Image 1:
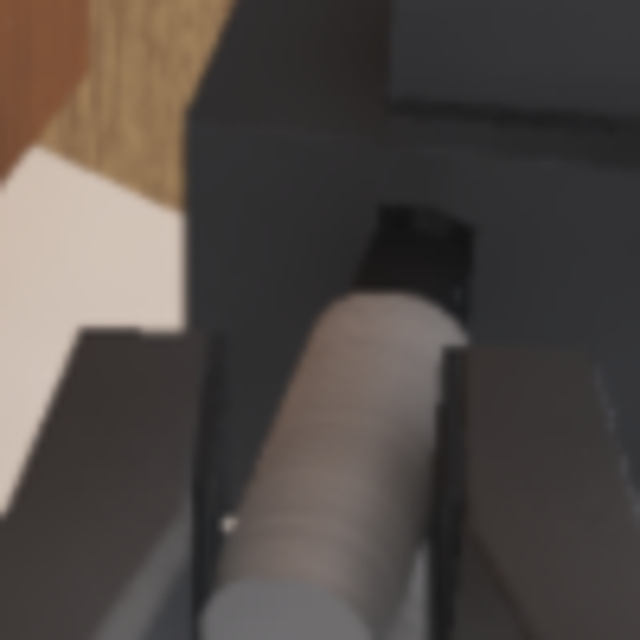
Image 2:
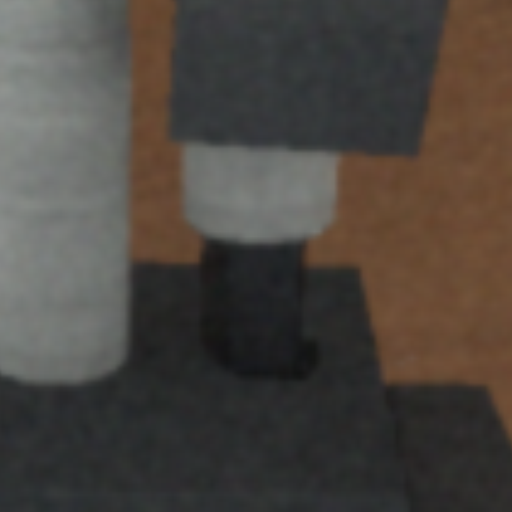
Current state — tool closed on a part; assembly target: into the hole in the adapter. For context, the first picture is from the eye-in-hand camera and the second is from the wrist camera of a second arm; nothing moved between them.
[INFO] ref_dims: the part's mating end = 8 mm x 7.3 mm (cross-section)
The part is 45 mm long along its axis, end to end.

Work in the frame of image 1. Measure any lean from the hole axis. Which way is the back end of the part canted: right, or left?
It's canted left.
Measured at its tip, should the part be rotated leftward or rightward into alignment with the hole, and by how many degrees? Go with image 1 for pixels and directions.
Leftward, 4°
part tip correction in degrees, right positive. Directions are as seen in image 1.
-4
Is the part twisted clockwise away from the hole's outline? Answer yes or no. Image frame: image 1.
No
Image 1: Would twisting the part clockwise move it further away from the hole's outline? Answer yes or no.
No
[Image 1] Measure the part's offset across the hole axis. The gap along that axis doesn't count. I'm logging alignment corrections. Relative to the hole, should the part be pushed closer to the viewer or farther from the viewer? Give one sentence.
It should be pushed closer to the viewer.
